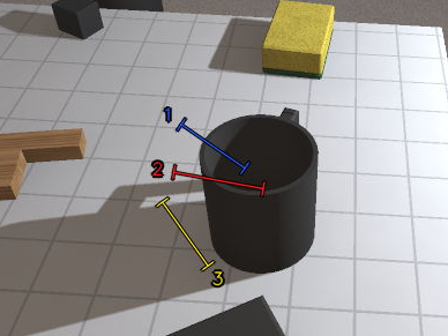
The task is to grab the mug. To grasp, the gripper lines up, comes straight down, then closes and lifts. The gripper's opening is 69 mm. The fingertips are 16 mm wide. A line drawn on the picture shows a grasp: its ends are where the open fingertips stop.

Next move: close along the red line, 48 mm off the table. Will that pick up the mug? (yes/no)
yes
